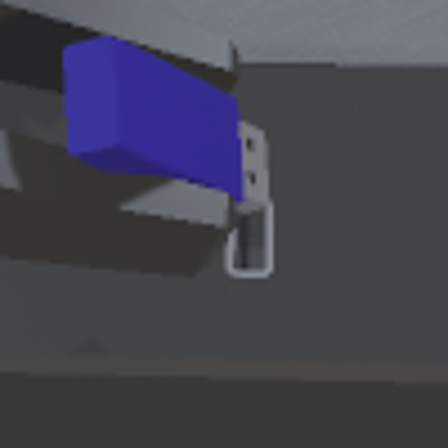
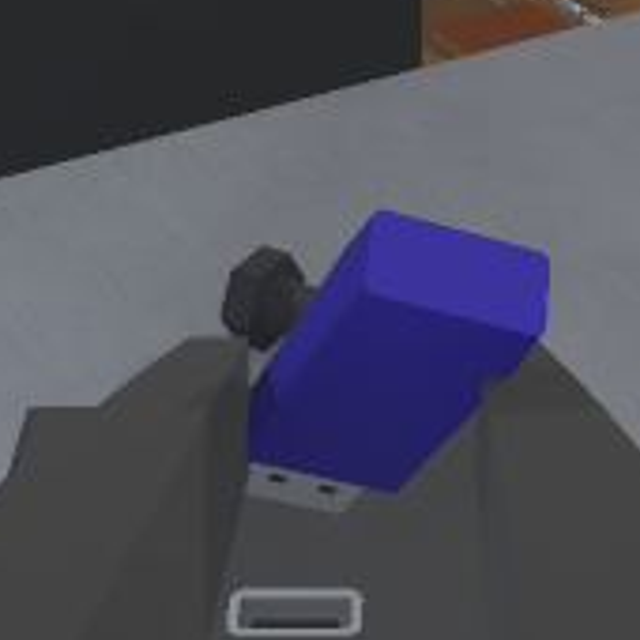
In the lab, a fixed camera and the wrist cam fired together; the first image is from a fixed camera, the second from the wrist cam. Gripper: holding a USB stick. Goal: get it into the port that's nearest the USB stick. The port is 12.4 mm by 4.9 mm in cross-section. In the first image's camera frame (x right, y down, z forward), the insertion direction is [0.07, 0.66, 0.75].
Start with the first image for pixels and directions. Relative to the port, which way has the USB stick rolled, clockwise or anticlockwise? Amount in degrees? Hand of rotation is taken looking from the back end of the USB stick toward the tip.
0°

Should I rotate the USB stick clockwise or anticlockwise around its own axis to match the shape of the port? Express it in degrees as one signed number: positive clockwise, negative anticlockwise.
0

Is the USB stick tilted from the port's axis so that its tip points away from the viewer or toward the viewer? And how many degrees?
22° away

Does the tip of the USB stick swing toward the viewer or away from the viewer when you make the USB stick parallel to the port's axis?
toward

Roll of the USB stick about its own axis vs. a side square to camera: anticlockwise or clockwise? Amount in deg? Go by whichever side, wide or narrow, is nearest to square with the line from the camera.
33° anticlockwise

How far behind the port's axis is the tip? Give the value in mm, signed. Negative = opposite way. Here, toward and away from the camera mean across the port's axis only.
0.0

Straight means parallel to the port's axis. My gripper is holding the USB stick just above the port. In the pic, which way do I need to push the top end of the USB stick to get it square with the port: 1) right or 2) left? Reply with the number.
1

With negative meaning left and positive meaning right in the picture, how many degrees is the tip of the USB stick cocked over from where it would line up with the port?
27°
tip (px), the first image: [255, 172]
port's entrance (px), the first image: [250, 238]
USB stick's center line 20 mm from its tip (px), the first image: [192, 142]
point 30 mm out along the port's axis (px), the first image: [248, 122]
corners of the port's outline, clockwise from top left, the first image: [235, 205], [266, 205], [265, 271], [233, 270]
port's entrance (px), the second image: [295, 612]
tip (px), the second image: [289, 483]
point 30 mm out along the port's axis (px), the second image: [283, 392]
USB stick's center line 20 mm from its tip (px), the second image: [349, 409]
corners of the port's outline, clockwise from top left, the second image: [240, 596], [352, 596], [351, 628], [236, 628]
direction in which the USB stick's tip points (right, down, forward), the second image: [-0.35, 0.44, 0.83]
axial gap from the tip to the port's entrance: 17.5 mm
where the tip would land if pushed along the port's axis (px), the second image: [295, 607]
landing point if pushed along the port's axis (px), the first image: [255, 238]

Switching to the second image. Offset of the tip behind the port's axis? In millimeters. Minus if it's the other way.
0.8

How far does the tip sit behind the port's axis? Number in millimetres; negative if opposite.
0.8
